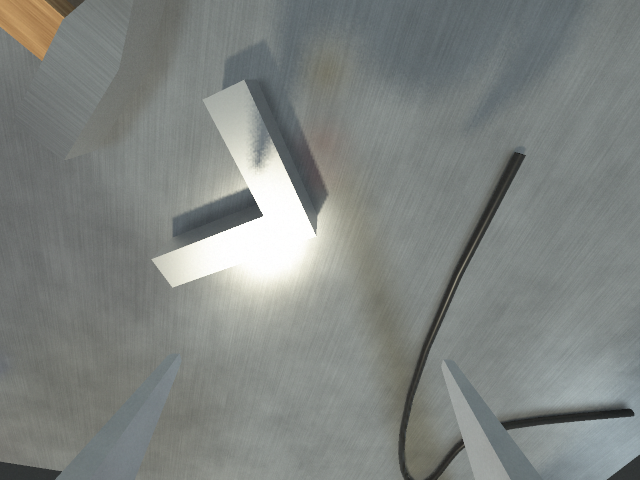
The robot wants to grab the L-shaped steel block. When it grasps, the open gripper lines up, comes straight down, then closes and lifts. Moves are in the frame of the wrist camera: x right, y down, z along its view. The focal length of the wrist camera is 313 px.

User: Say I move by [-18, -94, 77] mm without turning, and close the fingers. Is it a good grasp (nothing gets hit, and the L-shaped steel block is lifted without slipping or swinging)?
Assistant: No

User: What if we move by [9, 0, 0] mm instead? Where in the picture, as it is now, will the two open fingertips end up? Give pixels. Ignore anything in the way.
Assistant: [204, 358] and [466, 364]

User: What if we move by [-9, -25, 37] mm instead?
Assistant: [196, 278] and [395, 282]

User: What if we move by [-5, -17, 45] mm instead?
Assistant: [208, 292] and [398, 296]

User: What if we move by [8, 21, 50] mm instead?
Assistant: [236, 361] and [420, 365]
